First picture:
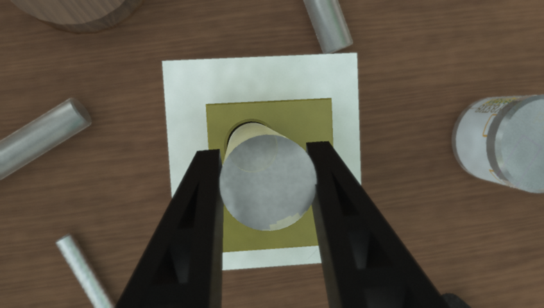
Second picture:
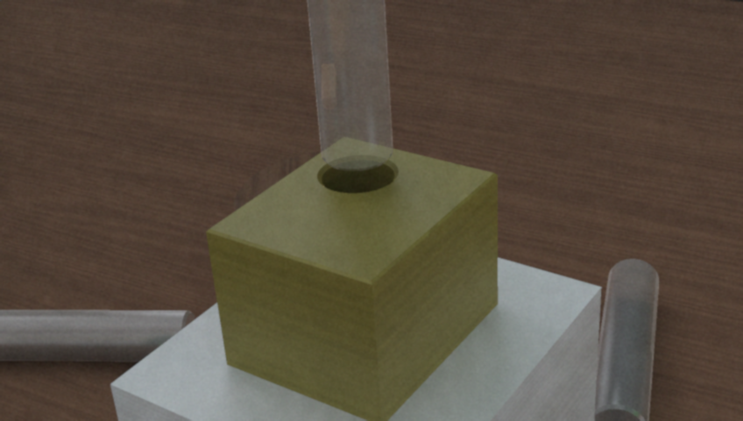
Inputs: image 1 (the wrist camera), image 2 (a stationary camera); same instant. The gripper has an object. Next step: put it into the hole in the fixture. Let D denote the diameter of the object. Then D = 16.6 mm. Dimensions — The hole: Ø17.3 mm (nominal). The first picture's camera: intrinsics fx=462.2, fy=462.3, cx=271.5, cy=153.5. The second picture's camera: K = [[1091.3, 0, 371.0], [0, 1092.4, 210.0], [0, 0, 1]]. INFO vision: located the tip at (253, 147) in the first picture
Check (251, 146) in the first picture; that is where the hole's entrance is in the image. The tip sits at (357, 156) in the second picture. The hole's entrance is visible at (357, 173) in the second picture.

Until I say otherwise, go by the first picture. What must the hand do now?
It's lined up and straight, so push it straight in.
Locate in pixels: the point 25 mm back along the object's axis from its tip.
(256, 154)
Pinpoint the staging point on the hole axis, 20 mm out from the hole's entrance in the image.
(253, 151)
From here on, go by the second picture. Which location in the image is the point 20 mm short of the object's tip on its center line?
(351, 75)
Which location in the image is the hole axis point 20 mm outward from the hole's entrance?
(351, 94)
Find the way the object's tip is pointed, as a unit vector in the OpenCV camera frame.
[0.06, 0.87, 0.49]
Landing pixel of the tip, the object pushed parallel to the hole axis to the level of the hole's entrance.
(358, 173)
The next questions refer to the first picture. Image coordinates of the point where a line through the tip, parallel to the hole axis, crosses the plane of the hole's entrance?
(252, 146)
